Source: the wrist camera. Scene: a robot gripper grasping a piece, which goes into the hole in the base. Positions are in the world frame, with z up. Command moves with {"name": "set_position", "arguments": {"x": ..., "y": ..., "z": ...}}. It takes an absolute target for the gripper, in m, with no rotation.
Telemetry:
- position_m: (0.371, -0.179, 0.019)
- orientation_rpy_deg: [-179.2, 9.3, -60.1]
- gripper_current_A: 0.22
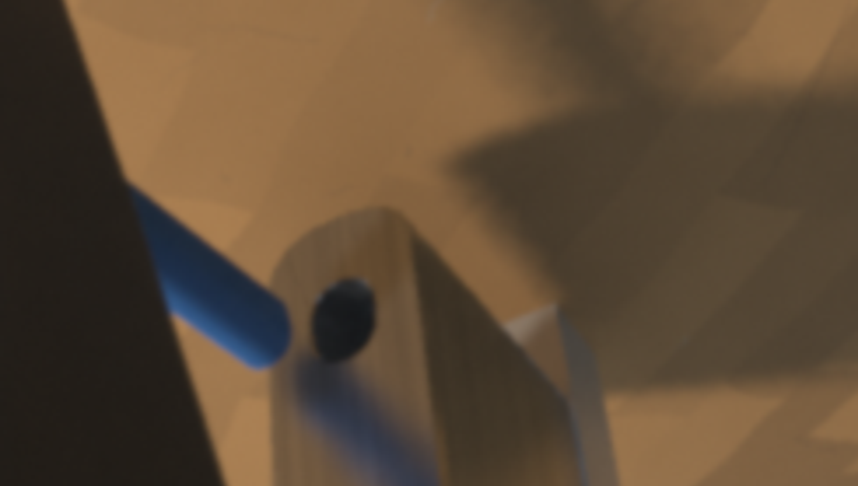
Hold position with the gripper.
{"name": "set_position", "arguments": {"x": 0.371, "y": -0.179, "z": 0.019}}
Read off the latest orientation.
[-179.2, 9.3, -60.1]
